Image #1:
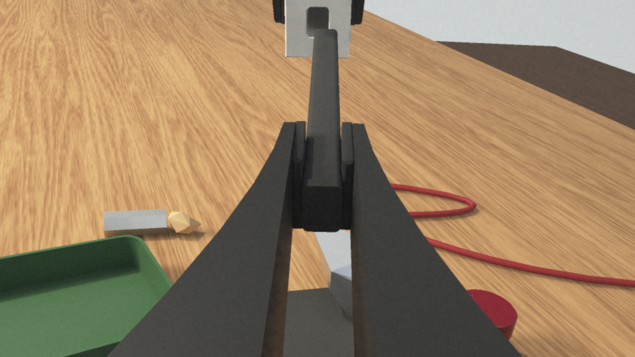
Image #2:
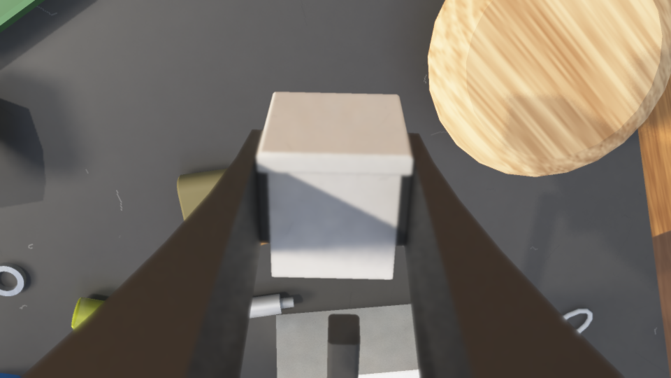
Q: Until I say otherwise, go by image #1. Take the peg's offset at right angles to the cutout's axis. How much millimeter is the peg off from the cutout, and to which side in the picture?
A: 3 mm to the right
